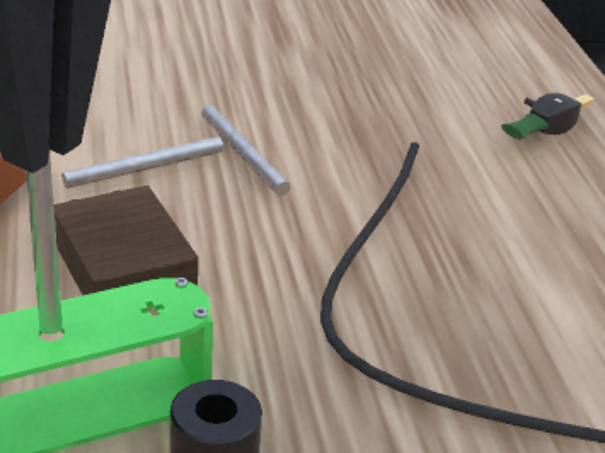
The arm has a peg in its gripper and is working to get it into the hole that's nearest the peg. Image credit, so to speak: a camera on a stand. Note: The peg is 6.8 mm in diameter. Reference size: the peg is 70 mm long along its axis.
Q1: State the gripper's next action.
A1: It's lined up and straight, so push it straight in.

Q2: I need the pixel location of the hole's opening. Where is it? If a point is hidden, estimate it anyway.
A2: [51, 332]

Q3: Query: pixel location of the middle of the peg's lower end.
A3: [51, 326]

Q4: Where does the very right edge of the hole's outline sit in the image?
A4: [64, 331]

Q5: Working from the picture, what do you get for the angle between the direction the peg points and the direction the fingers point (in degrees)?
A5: 0

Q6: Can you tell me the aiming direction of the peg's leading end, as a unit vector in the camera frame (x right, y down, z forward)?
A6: [-0.03, 0.81, 0.58]

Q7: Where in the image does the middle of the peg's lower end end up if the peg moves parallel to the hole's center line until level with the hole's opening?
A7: [51, 332]
